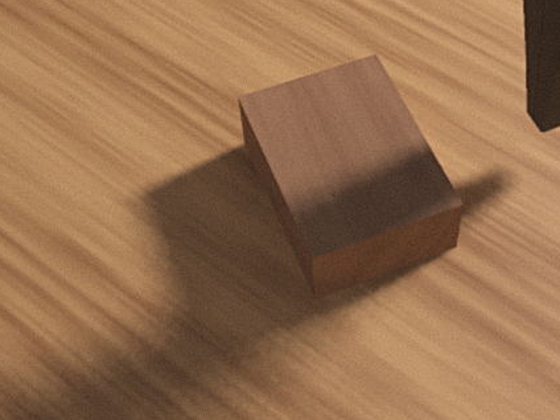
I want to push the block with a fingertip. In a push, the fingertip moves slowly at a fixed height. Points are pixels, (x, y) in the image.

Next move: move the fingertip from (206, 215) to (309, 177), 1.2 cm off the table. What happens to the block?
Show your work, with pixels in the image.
In the image, it goes mostly right.
The center of mass is at (346, 171). Projected to the push's height, it's at (346, 165).
The push's line passes through the center of mass.
Pushing right, through the center of mass, slides it with almost no turn.
Answer: It slides along with almost no turn.
